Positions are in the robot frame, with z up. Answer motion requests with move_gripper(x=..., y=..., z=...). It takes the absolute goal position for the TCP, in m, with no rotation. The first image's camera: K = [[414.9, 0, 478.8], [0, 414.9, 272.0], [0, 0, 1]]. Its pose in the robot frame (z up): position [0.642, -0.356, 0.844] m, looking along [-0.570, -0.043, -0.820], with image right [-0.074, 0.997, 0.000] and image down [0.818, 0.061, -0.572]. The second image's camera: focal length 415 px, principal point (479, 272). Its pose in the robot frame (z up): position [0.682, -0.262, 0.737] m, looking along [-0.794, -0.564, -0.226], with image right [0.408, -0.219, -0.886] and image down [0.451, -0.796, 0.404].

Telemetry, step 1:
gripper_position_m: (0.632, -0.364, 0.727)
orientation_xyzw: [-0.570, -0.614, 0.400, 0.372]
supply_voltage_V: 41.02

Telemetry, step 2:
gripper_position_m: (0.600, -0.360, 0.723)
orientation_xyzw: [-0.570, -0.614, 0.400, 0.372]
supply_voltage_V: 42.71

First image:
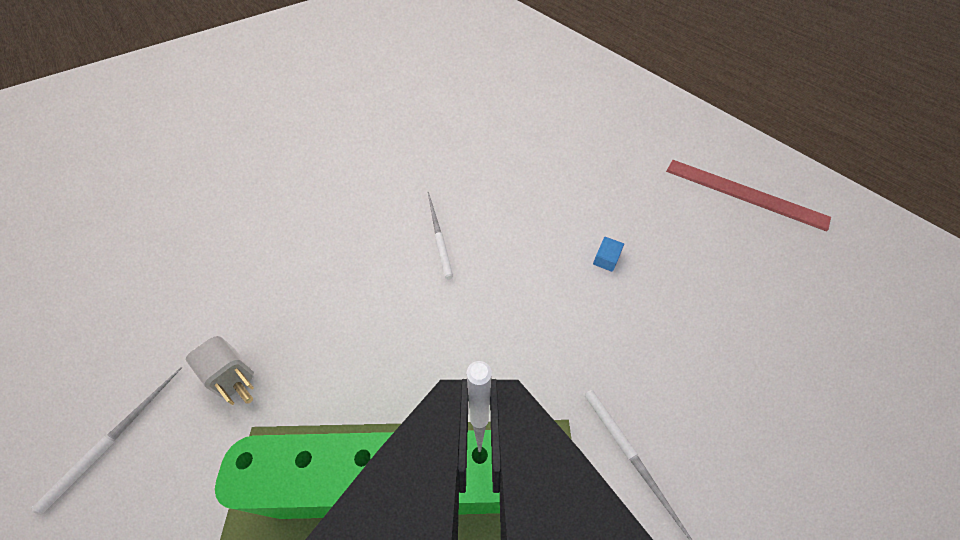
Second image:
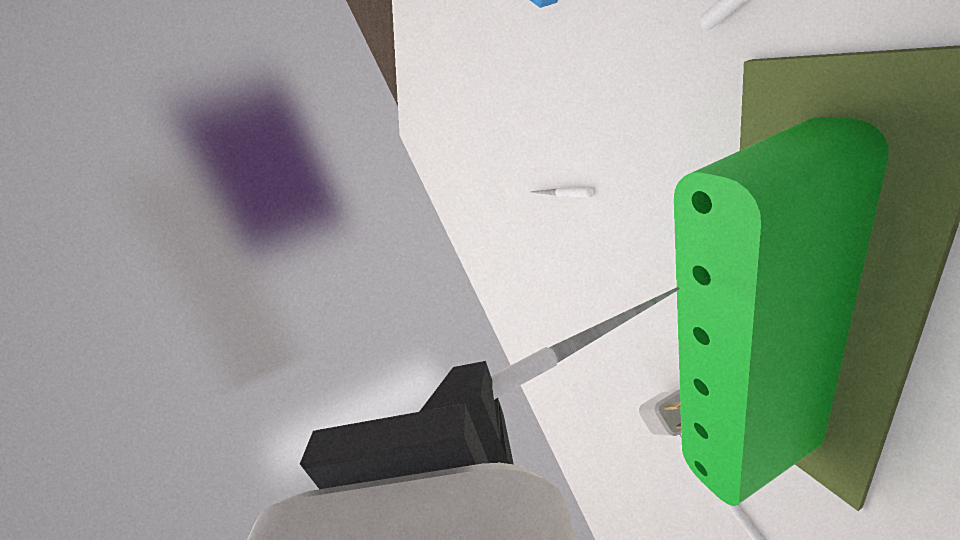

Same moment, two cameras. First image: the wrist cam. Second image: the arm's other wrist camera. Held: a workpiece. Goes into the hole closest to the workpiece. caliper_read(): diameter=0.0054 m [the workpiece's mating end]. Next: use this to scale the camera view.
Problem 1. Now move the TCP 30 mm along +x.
move_gripper(x=0.630, y=-0.360, z=0.723)
